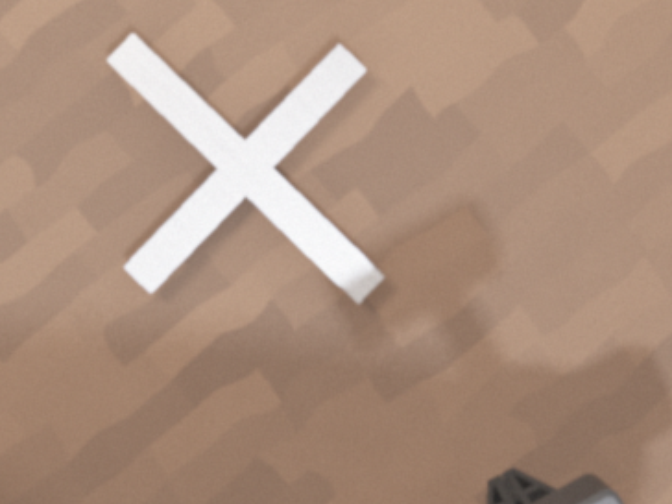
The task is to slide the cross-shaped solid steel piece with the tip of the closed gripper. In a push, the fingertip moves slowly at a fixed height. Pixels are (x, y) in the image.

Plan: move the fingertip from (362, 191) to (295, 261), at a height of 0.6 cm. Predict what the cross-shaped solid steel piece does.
It slides, and turns clockwise by about 25° (seen from above).
